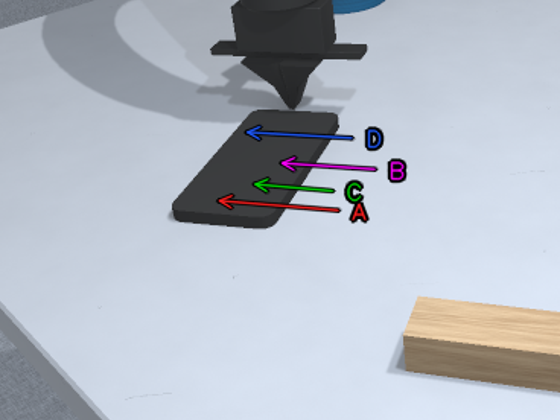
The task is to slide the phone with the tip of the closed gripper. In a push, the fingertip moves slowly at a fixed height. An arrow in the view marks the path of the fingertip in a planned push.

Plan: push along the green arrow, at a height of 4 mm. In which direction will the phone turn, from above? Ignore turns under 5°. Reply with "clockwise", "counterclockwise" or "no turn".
clockwise
